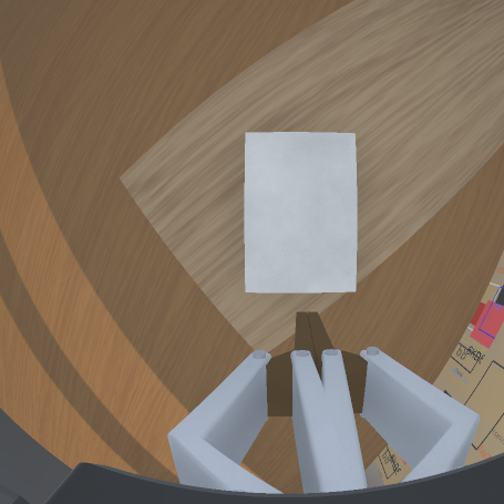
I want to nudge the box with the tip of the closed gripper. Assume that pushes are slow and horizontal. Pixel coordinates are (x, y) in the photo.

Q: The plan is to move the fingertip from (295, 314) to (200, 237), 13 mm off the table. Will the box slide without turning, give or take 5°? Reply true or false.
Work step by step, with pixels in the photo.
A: In the photo, it goes mostly left.
The center of mass is at (300, 212).
The push's line passes below the center of mass.
Pushing left, below the center of mass, turns it clockwise.
Answer: false
